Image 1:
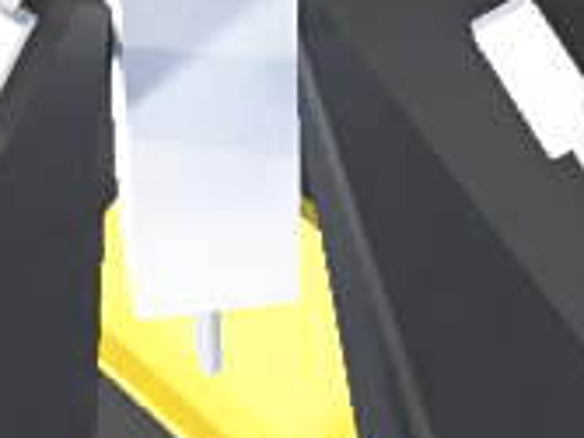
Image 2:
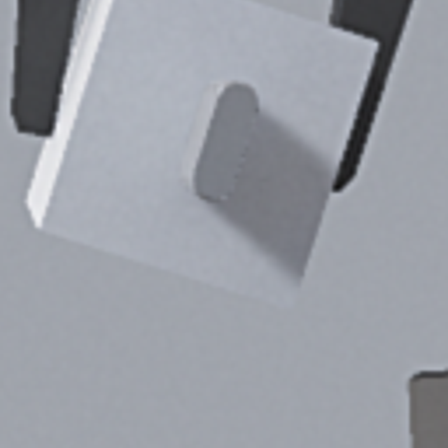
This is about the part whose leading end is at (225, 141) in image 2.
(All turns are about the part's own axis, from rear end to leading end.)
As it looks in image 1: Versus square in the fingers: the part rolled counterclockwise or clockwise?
Counterclockwise

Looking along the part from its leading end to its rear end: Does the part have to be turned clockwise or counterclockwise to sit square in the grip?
Counterclockwise

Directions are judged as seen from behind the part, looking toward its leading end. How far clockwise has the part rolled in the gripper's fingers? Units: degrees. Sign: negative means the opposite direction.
-7

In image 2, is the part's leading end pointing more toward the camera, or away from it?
Toward
